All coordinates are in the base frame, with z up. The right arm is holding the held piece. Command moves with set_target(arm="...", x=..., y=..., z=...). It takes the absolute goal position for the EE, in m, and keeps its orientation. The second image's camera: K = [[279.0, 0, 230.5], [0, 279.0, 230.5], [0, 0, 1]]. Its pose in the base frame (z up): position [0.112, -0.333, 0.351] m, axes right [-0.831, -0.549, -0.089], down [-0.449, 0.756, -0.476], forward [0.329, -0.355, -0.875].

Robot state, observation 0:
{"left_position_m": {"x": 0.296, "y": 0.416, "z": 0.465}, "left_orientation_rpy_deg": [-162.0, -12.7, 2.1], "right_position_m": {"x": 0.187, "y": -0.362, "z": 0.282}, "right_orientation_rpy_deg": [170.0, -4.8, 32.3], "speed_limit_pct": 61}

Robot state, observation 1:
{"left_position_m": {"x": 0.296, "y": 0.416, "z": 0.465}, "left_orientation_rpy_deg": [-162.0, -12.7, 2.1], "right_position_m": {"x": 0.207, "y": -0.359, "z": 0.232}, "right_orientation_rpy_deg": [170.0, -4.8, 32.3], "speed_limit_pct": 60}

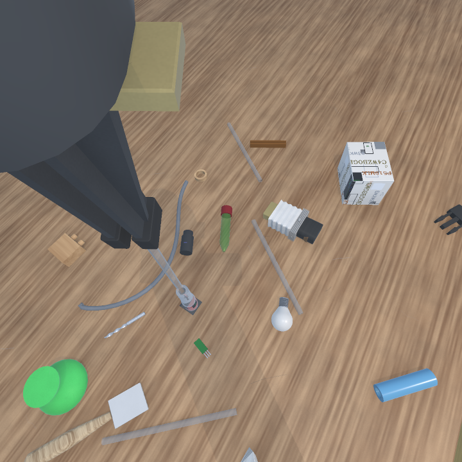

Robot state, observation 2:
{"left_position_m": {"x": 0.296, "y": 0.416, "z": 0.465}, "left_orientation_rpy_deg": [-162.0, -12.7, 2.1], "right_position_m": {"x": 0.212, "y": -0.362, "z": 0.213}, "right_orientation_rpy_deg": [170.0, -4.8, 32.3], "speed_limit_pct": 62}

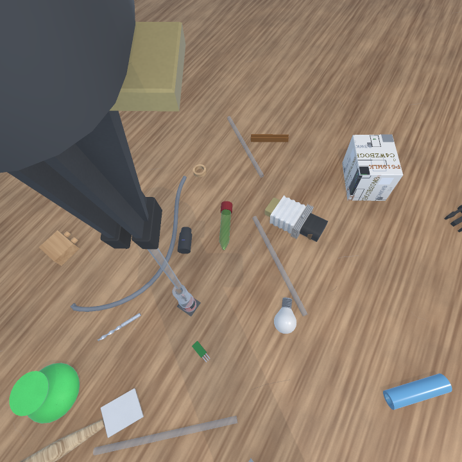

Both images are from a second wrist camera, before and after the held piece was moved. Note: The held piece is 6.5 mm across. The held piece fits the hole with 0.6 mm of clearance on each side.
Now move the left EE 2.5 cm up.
set_target(arm="left", x=0.296, y=0.416, z=0.490)
